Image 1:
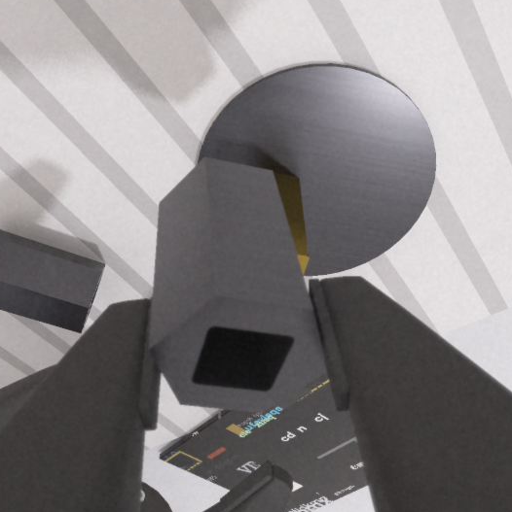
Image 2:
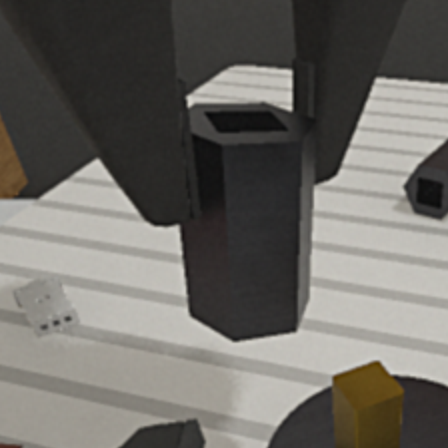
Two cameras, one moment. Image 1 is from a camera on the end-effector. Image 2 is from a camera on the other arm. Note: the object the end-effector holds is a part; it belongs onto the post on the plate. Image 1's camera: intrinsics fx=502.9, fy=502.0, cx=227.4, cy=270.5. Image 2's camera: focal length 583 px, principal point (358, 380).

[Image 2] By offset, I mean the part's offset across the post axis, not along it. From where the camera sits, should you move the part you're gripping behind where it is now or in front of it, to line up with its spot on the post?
In front
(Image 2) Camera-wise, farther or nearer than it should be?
Farther
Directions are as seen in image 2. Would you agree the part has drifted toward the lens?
No
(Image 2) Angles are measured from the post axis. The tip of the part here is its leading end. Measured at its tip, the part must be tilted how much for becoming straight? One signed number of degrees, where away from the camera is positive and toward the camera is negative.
+4°
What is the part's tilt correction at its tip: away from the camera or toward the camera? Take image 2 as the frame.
The tip needs 4° away from the camera.
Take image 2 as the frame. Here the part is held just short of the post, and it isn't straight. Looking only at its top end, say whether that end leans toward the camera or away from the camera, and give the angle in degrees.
Away from the camera, 4°
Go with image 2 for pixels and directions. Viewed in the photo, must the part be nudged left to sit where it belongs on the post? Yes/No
No
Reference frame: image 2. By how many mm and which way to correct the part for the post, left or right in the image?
25 mm right
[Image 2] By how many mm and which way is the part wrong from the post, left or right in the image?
25 mm left
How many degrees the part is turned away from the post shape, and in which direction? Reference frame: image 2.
5° clockwise
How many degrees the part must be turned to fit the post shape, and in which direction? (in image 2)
5° counterclockwise
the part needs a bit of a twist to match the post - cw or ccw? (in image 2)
ccw
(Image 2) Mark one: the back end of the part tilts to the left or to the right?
right
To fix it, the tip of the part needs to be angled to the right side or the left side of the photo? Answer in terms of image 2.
It needs to be angled to the right side.
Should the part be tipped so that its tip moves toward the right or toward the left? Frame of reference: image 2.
Its tip should move toward the right.
